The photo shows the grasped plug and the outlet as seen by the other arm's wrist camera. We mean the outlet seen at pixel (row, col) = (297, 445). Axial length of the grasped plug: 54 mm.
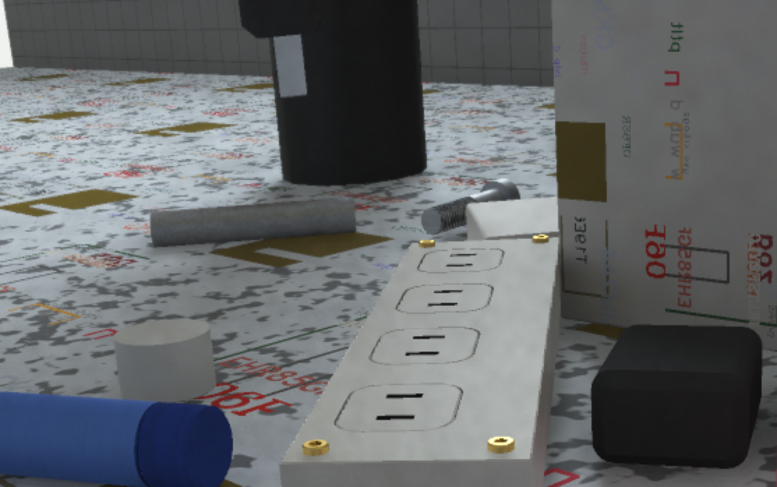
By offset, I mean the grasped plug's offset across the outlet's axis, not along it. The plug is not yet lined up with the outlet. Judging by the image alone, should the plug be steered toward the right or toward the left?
Toward the right

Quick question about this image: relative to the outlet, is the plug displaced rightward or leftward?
It's displaced leftward.

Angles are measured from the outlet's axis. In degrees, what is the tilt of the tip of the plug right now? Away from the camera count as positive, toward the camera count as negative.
+7°

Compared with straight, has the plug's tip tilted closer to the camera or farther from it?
Farther from the camera.

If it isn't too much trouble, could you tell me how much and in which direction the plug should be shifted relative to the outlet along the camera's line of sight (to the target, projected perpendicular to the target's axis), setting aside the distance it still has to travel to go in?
3.5 mm toward the camera

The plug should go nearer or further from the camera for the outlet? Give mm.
Nearer, 3.5 mm.
